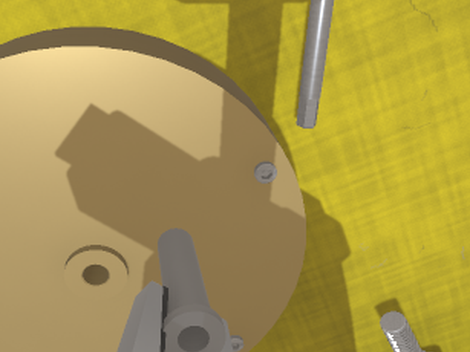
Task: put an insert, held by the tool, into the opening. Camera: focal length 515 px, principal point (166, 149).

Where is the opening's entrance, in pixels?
(95, 275)
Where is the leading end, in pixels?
(175, 244)
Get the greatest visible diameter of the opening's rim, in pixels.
26
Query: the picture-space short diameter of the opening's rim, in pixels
21
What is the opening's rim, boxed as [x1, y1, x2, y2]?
[82, 265, 108, 286]
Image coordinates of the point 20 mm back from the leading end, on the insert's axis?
(185, 296)
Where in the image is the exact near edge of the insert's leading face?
(176, 228)
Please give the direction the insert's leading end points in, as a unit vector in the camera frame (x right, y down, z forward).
[-0.08, -0.32, 0.94]
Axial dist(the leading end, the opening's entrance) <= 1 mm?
No
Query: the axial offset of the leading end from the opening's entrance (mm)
35.9
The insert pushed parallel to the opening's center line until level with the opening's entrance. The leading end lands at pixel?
(167, 169)
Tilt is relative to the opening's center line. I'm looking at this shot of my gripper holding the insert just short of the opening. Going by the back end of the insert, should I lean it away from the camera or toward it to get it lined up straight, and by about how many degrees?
Away from the camera, 7°
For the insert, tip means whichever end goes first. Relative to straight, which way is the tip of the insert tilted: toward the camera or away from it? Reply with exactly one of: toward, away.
away
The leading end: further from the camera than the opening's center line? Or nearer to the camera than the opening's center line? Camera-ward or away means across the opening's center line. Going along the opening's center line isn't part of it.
Nearer
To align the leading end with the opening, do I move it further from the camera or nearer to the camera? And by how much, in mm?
38.7 mm further
